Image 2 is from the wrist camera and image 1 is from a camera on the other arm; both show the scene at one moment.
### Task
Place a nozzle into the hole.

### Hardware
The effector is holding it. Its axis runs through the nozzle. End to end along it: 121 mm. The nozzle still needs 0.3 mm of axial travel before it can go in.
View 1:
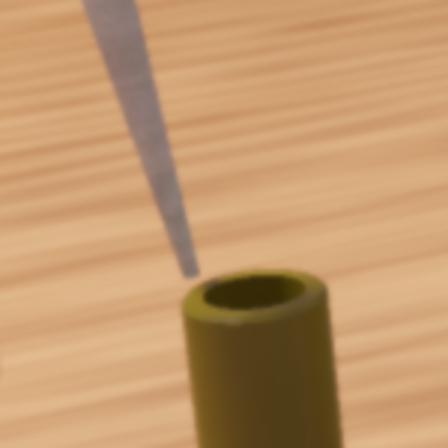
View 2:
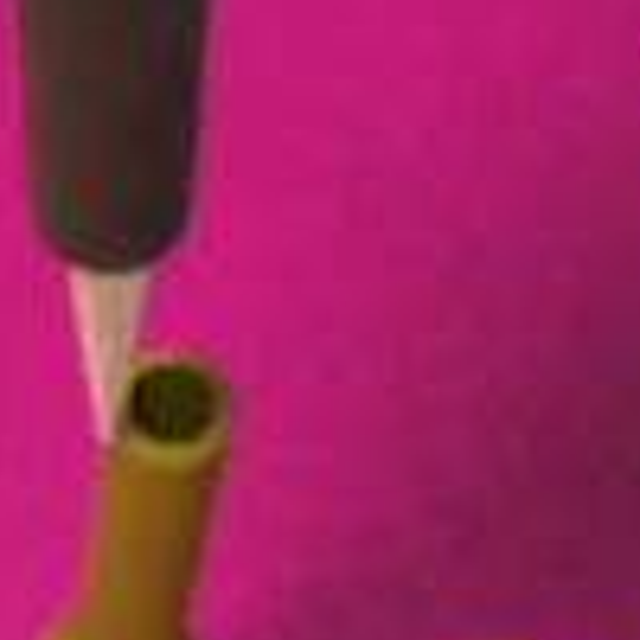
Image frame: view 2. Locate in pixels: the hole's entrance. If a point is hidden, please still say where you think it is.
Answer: [171, 404]
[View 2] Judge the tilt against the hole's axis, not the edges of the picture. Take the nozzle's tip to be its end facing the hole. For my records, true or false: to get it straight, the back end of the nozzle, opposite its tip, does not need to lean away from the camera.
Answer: False
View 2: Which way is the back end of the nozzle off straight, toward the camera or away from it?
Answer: Toward the camera, by 9°.
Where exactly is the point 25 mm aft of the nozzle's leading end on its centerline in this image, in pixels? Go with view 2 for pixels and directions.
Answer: [108, 333]
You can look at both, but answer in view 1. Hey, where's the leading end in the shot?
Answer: [191, 276]
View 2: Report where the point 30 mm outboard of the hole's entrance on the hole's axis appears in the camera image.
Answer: [205, 227]
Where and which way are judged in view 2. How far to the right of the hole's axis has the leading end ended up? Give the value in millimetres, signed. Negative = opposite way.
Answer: -5.2
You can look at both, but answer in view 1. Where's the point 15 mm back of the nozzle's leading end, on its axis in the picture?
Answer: [139, 100]
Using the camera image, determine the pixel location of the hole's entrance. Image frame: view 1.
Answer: [254, 292]
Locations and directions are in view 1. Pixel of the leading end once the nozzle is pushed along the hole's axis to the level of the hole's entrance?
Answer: [192, 279]
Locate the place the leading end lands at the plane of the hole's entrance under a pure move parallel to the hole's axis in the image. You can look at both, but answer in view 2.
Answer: [107, 434]
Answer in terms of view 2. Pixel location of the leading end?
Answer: [107, 433]
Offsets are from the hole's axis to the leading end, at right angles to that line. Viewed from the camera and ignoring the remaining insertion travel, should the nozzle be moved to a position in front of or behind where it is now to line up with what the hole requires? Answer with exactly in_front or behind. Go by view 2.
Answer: behind
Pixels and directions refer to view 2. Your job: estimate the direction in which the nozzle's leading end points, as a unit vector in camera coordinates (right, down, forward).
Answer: [0.00, 0.54, 0.84]
